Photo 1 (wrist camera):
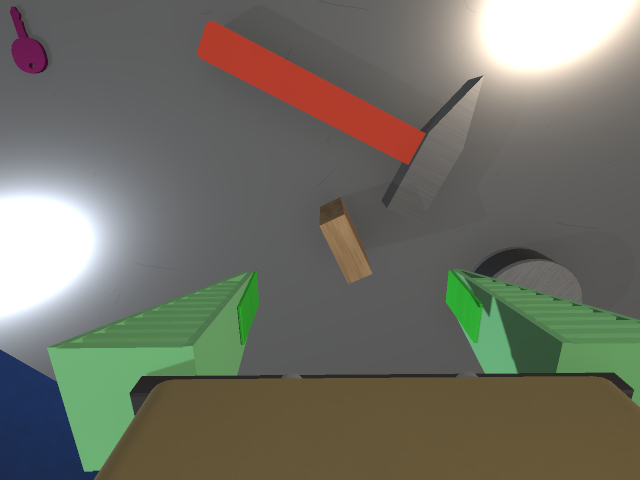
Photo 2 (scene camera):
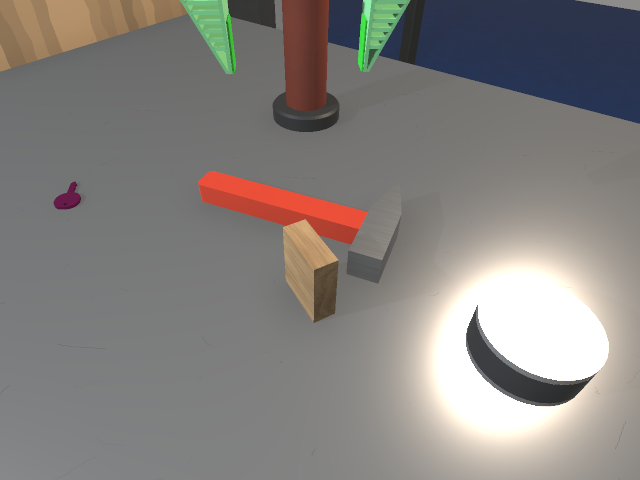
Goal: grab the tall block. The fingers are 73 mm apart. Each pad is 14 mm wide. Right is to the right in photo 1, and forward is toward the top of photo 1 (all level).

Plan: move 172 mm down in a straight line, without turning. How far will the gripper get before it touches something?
About 151 mm
